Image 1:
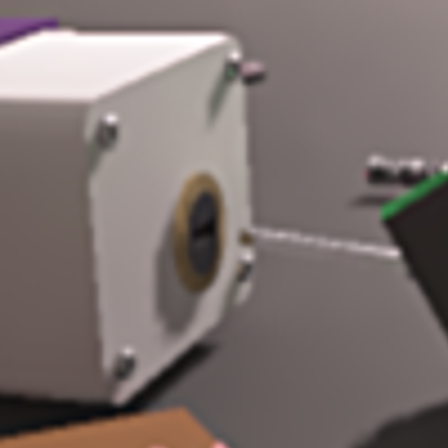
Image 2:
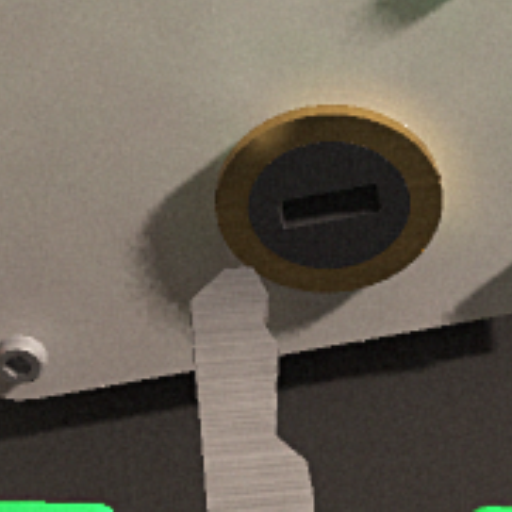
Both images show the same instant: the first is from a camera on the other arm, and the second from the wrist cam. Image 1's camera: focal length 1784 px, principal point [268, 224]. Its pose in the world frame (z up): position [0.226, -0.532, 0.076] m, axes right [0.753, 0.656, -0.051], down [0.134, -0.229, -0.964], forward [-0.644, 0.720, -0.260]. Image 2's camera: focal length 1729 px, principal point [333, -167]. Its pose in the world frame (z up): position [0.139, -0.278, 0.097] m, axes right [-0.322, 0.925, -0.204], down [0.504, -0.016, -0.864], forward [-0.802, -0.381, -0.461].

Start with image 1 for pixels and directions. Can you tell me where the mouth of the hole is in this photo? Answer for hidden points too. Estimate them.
[204, 233]
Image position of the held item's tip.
[240, 235]
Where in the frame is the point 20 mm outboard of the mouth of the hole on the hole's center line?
[323, 238]
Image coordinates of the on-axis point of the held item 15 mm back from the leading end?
[335, 251]
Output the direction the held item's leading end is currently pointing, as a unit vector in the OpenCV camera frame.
[-0.96, -0.15, 0.24]
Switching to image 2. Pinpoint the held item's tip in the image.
[237, 277]
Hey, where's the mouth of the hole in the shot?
[329, 206]
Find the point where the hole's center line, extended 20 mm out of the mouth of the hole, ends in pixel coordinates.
[337, 380]
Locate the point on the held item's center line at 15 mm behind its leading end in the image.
[255, 435]
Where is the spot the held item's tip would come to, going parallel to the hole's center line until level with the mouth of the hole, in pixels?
[239, 203]
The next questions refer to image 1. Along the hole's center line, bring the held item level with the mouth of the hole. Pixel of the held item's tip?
[185, 233]
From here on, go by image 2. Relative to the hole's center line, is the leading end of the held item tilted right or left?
left
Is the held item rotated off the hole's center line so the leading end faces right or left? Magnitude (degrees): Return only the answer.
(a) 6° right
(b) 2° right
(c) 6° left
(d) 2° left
c
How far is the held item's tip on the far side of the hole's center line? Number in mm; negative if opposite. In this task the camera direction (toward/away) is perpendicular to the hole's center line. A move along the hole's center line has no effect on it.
-0.5
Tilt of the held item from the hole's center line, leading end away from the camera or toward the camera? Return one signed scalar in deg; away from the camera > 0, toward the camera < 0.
-7
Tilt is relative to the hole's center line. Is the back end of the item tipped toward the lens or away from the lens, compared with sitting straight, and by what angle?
Away from the lens, 7°
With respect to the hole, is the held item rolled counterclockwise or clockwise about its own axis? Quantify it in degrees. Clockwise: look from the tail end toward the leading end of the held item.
13° clockwise
